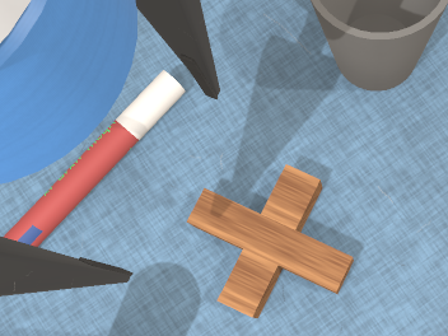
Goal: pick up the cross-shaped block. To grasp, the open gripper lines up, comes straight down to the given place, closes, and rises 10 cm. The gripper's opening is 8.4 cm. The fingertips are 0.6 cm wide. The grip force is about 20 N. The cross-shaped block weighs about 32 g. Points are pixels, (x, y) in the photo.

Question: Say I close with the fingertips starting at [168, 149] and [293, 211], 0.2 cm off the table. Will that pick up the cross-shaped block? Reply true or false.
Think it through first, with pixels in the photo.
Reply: Way in: a finger hits the cross-shaped block at [292, 201].
Answer: false
